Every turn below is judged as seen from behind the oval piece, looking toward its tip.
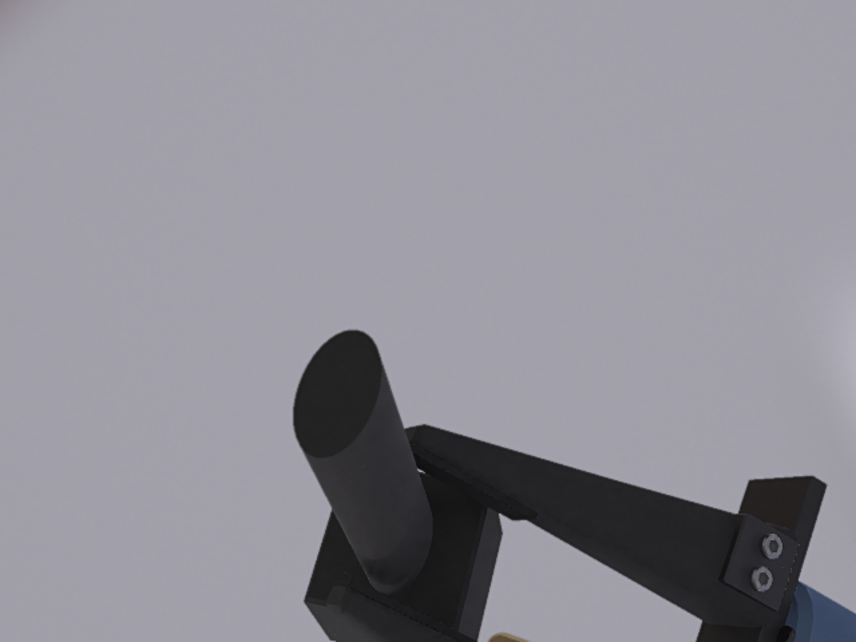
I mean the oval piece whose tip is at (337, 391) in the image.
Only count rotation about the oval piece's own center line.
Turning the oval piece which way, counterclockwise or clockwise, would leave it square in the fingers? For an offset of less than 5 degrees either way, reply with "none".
counterclockwise
